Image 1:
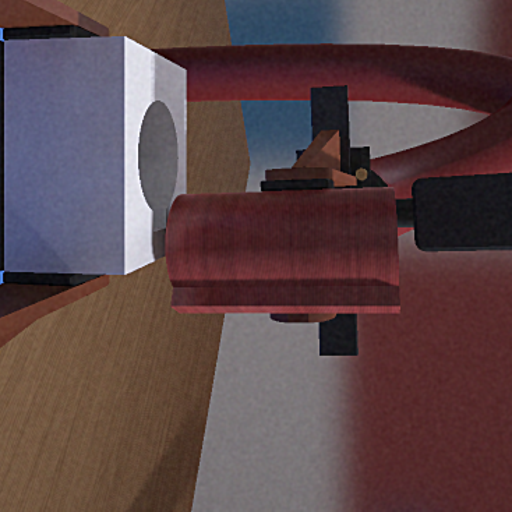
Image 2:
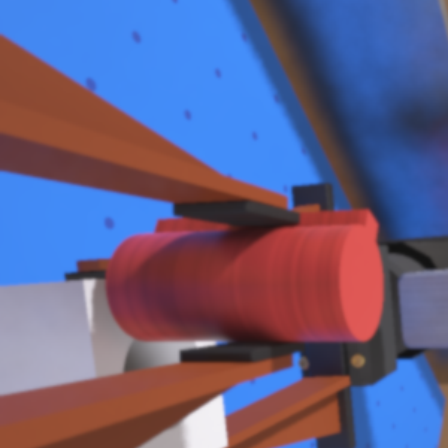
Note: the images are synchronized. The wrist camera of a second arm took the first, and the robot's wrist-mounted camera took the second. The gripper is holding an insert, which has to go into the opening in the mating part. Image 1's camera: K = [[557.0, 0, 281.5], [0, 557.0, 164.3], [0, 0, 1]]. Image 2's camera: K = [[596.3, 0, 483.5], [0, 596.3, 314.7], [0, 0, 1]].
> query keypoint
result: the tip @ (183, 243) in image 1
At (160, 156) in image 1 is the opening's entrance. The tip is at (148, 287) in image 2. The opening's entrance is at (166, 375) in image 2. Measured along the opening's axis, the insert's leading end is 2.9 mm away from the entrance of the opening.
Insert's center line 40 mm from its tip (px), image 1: (381, 239)
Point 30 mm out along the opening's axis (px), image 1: (313, 156)
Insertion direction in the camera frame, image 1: [-0.99, 0.00, 0.14]
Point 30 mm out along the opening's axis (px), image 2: (303, 370)
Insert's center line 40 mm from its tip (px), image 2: (349, 283)
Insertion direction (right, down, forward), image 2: [-0.98, 0.05, 0.20]
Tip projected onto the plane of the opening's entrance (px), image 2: (135, 288)
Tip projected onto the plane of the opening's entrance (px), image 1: (169, 243)
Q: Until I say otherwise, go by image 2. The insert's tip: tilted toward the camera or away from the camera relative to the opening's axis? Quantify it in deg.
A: Toward, 1°
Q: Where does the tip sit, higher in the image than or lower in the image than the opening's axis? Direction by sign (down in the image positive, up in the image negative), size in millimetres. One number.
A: -17
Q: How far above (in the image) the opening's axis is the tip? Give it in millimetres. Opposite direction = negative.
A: 17
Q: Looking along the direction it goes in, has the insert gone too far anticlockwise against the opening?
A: No
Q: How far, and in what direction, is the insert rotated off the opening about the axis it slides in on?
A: 28 degrees clockwise
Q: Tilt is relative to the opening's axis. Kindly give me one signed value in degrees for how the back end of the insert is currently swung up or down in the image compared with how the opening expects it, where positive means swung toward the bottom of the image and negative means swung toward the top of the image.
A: +2°
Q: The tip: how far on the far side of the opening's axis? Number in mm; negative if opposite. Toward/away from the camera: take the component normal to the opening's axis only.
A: -7
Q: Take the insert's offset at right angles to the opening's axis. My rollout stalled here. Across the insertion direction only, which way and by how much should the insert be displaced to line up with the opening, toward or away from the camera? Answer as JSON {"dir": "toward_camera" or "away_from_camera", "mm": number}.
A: {"dir": "away_from_camera", "mm": 7}
